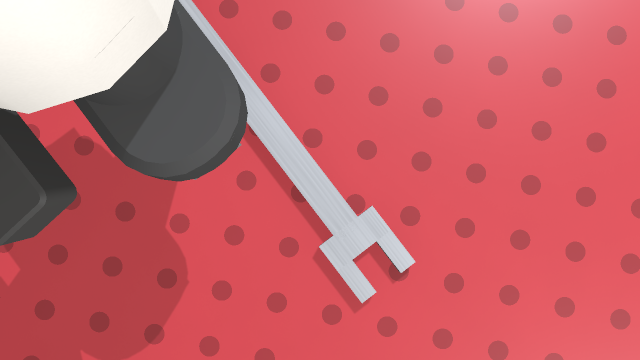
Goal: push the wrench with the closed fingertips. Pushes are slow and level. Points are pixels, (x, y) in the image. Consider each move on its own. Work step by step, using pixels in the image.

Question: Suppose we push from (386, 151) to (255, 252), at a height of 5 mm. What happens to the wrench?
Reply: Center of mass: (287, 150)
Looking along the push, its line passes 32 mm left of the center of mass.
Pushing on the left turns it clockwise.
Answer: It slides, and turns clockwise by about 30° (seen from above).

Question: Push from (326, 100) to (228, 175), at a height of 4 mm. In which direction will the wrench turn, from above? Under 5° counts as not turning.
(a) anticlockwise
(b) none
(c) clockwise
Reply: Center of mass: (287, 150)
Looking along the push, its line passes 9 mm right of the center of mass.
Pushing on the right turns it counterclockwise.
Answer: a

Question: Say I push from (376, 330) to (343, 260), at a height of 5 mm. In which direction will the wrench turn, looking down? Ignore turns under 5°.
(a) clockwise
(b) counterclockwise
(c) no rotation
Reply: Center of mass: (287, 150)
Looking along the push, its line passes 2 mm right of the center of mass.
That leaves almost no lever to turn it.
Answer: c
